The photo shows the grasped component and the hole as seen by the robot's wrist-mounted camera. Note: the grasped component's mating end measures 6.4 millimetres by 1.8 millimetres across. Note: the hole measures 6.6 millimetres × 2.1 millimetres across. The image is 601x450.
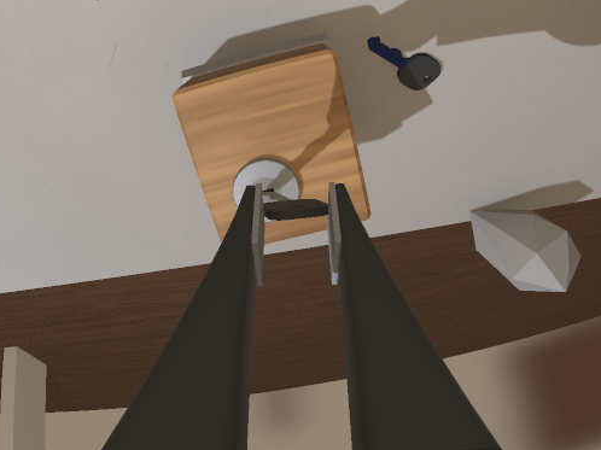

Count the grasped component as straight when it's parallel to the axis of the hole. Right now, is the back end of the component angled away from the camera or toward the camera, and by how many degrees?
Toward the camera, 16 degrees
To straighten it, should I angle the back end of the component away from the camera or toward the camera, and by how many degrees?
Away from the camera, 16 degrees
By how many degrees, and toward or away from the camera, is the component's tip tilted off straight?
16 degrees, away from the camera.
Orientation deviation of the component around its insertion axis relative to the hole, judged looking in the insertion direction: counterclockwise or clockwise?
clockwise
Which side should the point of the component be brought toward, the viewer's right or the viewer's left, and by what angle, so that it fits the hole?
The viewer's right, 13°
